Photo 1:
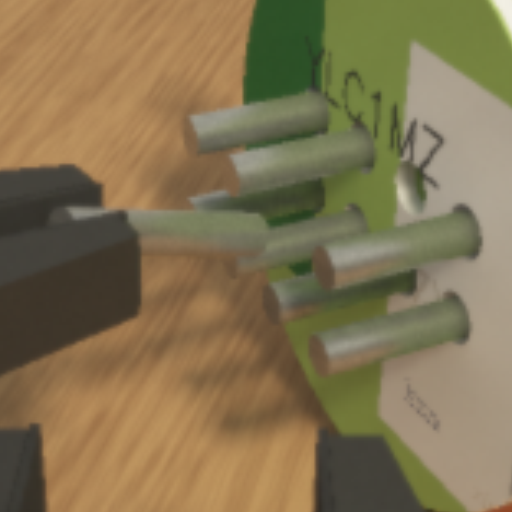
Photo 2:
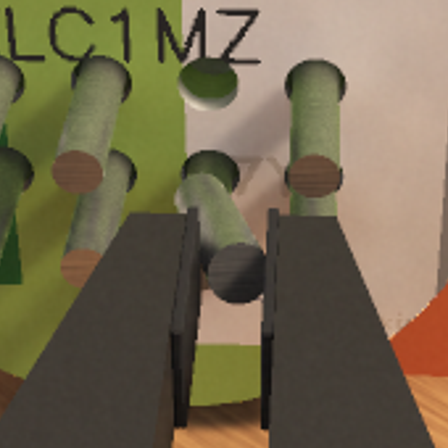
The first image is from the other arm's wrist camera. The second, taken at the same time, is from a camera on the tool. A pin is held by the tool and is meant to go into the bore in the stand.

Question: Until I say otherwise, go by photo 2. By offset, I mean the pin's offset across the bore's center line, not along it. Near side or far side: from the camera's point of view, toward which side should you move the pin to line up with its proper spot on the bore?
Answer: Near side
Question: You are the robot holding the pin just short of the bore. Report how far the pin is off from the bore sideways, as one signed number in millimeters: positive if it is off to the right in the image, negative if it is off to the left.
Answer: +0.9 mm
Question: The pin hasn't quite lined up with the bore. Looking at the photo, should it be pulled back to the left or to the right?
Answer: It should be pulled back to the left.
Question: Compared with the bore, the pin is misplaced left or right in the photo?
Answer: Right
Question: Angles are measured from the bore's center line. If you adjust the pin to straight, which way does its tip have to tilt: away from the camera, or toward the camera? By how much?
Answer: Toward the camera, 21 degrees
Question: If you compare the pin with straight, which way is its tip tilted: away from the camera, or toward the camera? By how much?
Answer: Away from the camera, 21 degrees
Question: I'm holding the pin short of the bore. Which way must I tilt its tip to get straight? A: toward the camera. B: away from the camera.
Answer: A
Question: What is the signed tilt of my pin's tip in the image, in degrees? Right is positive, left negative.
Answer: -8°
